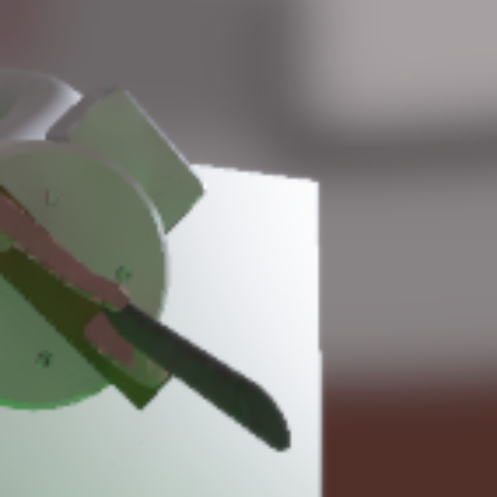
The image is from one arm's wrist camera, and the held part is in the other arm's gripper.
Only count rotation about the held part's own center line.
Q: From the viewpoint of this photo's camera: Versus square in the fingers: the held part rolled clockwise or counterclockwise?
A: clockwise
